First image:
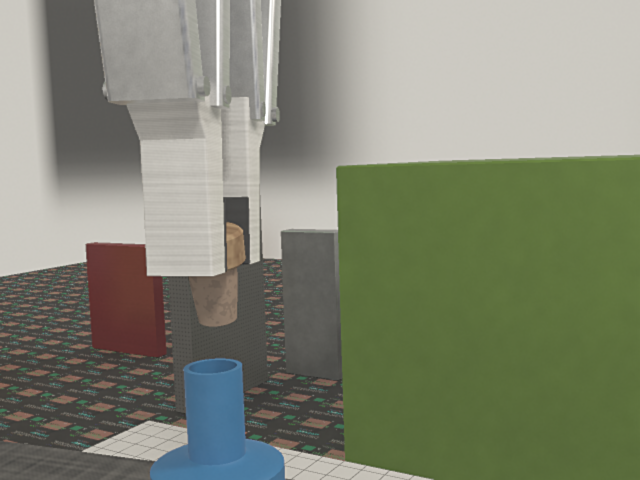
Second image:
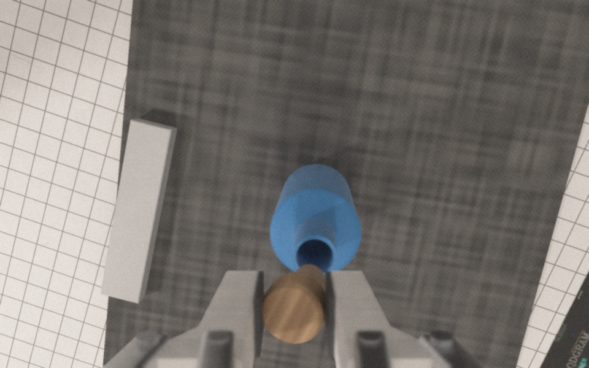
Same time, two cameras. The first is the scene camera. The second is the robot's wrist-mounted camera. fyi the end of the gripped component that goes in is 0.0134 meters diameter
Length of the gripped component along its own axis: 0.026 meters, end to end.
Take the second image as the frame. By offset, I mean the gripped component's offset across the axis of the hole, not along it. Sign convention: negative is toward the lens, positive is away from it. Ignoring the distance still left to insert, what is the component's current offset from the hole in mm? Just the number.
3
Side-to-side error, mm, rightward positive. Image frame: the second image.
-1 mm
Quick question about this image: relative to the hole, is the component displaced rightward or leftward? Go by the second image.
It's displaced leftward.
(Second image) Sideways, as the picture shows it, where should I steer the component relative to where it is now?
Further right
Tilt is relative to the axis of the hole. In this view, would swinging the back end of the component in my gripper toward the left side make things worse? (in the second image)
Yes
